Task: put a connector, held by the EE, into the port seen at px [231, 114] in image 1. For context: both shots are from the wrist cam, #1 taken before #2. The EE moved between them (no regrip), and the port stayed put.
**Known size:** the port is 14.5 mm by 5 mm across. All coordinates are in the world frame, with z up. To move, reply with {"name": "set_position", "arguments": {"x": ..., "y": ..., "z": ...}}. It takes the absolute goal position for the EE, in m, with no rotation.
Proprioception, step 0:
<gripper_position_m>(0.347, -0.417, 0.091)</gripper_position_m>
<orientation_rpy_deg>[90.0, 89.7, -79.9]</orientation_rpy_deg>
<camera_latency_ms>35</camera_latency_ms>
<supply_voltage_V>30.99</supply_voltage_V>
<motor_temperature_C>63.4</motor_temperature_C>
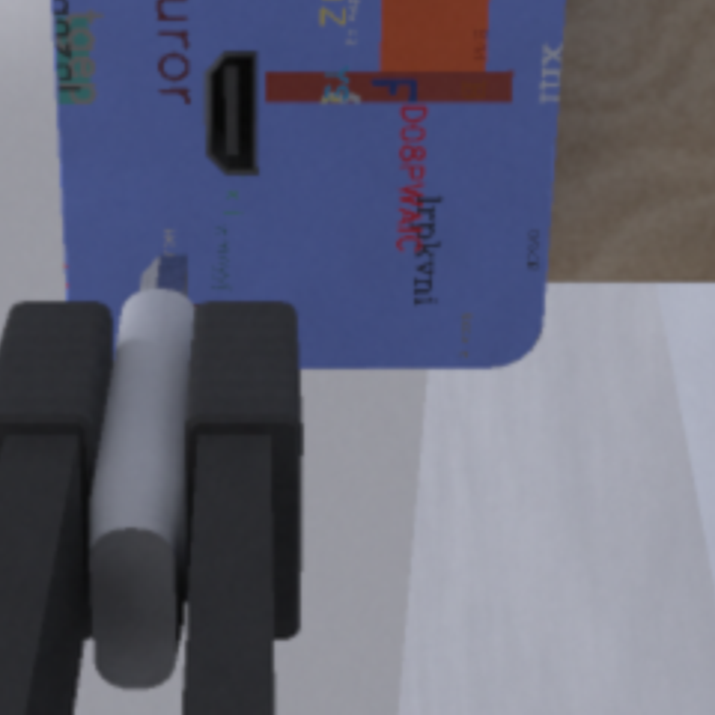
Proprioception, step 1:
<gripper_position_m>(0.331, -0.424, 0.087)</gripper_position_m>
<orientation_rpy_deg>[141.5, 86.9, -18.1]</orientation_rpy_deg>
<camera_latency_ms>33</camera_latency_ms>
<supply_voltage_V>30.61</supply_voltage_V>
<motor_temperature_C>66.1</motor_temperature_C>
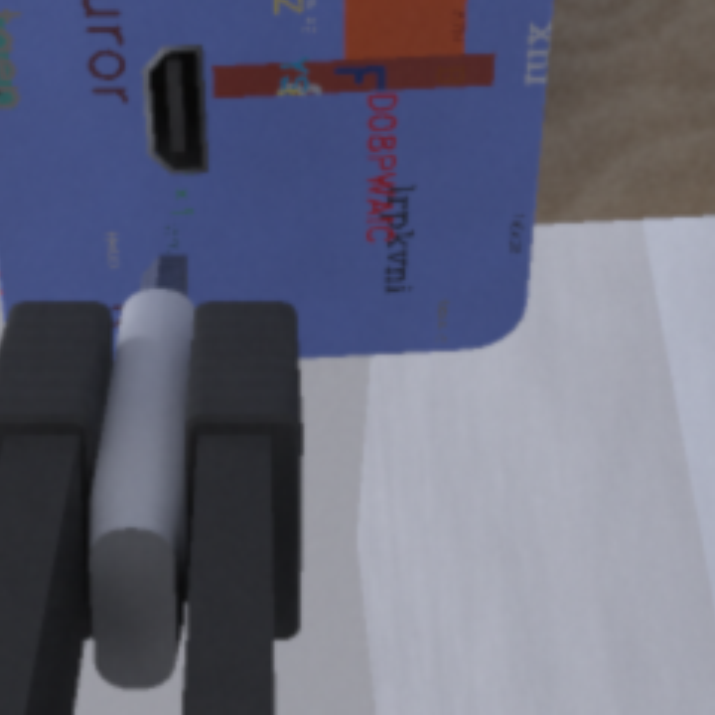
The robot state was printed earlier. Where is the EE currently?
(0.331, -0.424, 0.087)
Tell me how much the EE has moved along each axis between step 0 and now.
(-0.016, -0.007, -0.004)
